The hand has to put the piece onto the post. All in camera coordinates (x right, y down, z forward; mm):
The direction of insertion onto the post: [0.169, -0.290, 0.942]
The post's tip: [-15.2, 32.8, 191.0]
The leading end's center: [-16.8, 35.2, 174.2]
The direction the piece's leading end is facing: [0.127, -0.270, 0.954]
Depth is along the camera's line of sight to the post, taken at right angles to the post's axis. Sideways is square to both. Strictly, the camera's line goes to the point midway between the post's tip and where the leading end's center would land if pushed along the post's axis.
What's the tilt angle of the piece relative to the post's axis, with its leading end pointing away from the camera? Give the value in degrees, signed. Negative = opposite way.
2
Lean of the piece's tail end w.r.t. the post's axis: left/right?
right
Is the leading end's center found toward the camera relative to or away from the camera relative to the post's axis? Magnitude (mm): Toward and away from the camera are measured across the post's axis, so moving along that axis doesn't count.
toward, 3.0 mm
